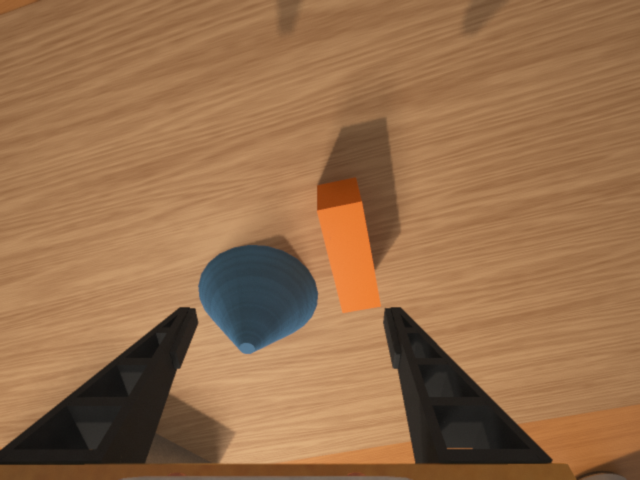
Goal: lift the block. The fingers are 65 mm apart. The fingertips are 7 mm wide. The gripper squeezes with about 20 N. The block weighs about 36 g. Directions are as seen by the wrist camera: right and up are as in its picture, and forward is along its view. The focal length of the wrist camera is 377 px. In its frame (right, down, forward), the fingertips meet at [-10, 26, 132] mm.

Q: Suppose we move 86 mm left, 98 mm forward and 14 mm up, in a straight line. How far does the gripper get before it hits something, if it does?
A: About 103 mm
